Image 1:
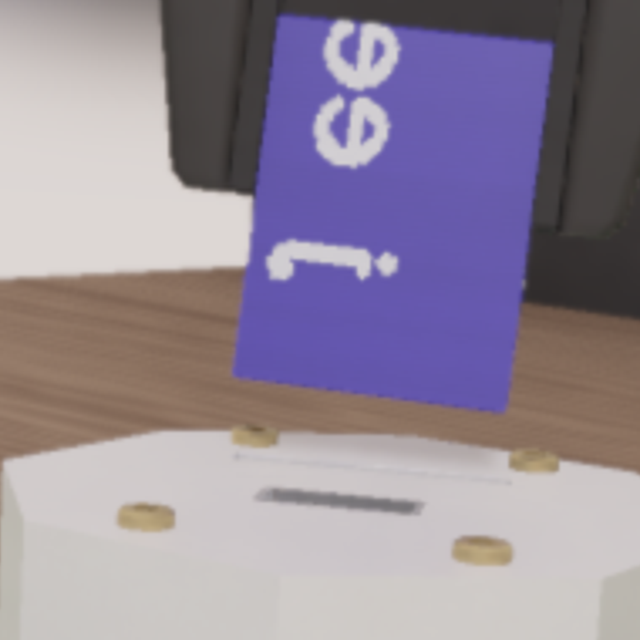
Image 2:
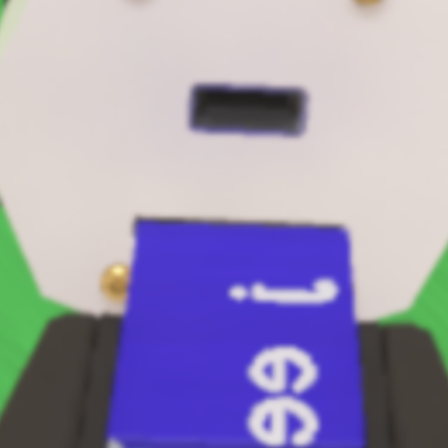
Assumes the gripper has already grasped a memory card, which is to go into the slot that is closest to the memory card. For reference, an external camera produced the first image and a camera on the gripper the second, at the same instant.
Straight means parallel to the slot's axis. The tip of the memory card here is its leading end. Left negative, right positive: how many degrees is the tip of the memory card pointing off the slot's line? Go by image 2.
4°
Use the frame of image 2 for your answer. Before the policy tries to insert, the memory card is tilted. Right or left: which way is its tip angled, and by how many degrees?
Right, 4 degrees
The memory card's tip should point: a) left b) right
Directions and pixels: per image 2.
a
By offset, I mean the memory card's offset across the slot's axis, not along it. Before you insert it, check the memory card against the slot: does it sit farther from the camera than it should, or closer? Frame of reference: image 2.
Closer
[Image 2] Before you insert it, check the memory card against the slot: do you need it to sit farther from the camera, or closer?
Farther
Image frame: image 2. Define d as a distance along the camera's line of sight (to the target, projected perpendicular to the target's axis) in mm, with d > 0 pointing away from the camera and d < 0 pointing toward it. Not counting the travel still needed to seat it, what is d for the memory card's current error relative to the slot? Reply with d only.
-4.2
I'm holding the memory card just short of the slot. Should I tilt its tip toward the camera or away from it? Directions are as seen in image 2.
Away from the camera.
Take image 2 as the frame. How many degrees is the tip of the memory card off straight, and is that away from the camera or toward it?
8°, toward the camera
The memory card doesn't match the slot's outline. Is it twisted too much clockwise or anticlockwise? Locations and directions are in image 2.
anticlockwise
